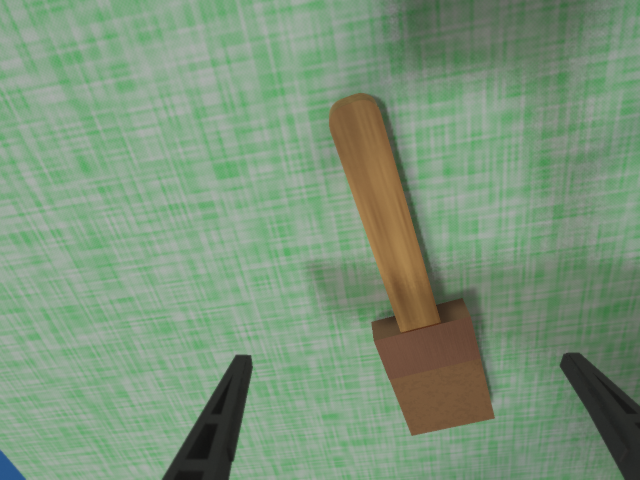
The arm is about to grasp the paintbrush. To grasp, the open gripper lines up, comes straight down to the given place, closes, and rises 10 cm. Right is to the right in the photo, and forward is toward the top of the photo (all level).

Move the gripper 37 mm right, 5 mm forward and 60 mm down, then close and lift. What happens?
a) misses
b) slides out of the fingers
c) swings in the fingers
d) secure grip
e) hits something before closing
d
